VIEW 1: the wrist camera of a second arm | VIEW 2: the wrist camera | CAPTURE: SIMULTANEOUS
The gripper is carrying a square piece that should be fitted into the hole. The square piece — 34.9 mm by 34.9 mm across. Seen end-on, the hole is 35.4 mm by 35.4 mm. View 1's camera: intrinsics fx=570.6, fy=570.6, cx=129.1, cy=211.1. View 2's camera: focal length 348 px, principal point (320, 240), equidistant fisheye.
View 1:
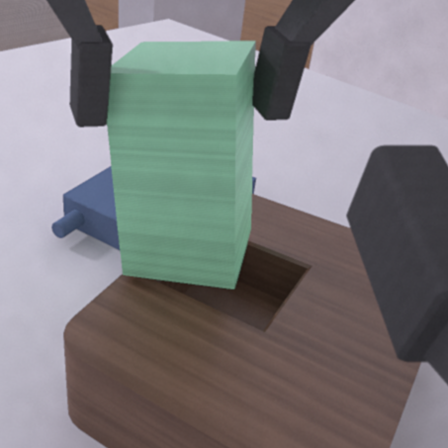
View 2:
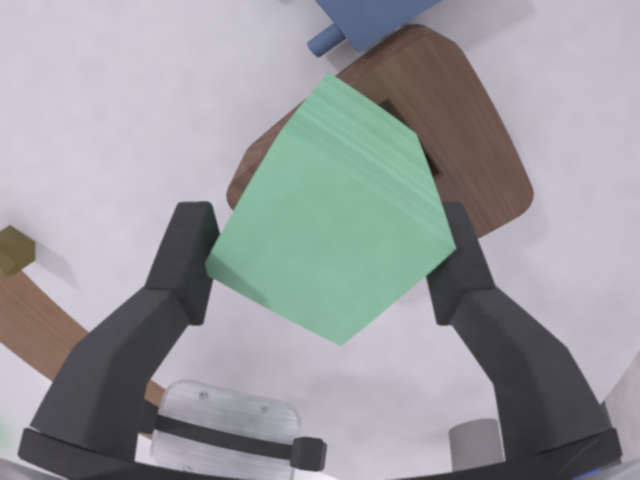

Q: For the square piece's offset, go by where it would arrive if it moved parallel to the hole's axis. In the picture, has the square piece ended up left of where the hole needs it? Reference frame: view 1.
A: Yes
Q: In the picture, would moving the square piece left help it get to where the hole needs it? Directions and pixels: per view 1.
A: No
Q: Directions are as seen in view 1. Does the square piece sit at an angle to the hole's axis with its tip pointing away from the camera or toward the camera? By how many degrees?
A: 3.9° toward
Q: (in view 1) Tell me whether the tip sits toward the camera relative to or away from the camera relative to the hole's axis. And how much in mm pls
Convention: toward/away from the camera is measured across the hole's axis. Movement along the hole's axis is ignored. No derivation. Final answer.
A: 4 mm away
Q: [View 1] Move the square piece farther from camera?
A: No
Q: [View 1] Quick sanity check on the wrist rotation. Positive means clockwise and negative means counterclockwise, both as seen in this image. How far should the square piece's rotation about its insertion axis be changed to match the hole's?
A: 17.2°
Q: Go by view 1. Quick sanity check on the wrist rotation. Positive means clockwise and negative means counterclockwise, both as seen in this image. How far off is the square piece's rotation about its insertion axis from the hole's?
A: -17.2°
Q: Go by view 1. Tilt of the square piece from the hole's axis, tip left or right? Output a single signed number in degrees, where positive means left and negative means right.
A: -6.7
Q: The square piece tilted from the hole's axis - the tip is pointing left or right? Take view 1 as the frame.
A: Right
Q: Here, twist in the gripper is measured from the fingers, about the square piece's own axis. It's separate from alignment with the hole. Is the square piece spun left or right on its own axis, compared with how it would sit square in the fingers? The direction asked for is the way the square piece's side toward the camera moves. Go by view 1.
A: Left
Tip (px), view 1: (189, 250)
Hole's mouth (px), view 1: (235, 273)
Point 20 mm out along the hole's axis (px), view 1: (243, 222)
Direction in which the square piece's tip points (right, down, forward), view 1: [0.08, 0.87, 0.48]
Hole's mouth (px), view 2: (375, 166)
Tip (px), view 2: (343, 142)
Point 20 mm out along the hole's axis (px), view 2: (380, 197)
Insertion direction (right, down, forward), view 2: [0.05, -0.67, 0.74]
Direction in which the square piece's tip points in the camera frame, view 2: [0.13, -0.58, 0.81]
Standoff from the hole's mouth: 3 mm
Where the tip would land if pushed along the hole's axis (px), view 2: (343, 138)
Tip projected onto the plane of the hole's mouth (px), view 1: (189, 258)
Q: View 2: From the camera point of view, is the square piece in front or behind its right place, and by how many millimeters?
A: In front, 12 mm
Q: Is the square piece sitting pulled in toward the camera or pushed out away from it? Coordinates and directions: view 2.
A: Pulled in toward the camera, 12 mm.
